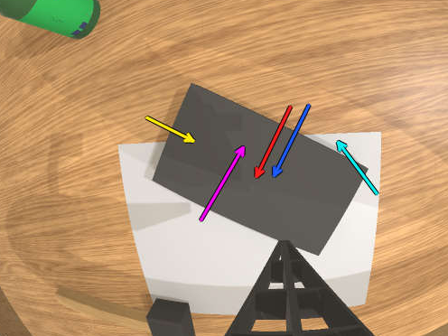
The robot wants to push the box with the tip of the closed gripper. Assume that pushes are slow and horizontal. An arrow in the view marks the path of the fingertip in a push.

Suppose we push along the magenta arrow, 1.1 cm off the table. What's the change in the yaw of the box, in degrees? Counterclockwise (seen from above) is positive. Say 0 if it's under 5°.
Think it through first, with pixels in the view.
The push goes from (201, 219) to (243, 147).
In the view, it goes mostly up.
The center of mass is at (258, 173).
The push's line passes left of the center of mass.
Pushing up, left of the center of mass, turns it clockwise.
Answer: -29
